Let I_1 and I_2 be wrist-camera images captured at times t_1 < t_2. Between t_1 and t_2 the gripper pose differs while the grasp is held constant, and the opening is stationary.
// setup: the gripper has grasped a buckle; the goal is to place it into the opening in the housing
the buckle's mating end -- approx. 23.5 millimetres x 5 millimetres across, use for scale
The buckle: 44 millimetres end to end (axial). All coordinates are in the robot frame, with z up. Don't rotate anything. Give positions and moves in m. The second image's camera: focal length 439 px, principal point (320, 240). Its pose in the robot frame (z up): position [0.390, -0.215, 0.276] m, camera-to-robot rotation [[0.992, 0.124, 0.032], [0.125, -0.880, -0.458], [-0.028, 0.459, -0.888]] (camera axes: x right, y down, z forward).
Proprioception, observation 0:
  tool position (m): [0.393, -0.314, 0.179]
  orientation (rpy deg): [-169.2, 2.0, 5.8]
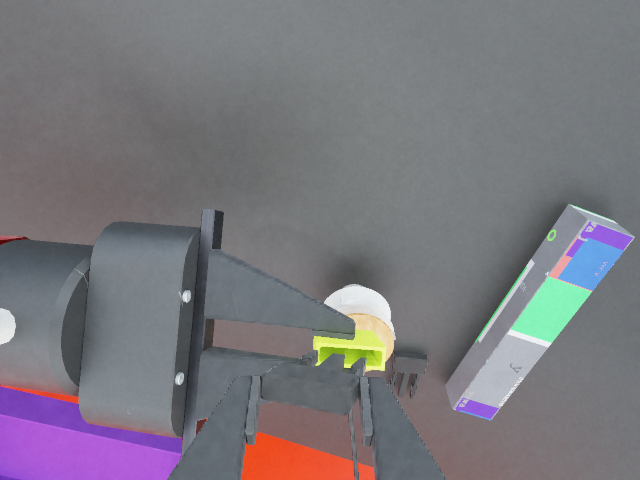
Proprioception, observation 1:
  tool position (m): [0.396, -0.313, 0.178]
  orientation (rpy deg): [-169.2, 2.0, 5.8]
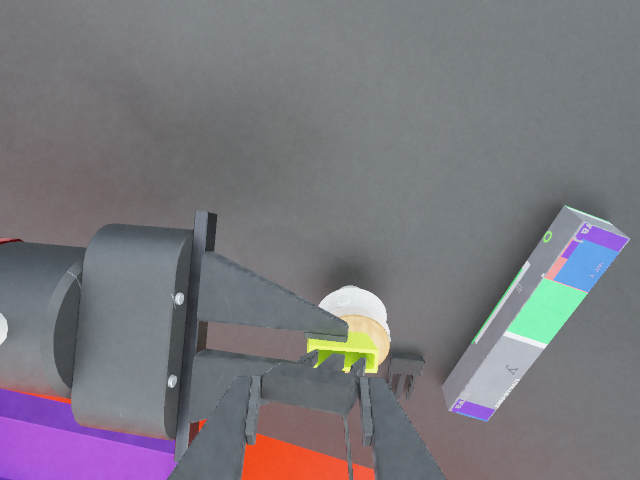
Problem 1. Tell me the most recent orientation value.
[-169.2, 2.0, 5.8]
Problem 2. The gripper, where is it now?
[0.396, -0.313, 0.178]
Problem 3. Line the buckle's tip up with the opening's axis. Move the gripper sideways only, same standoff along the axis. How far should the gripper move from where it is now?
[0.002, 0.000, 0.000]
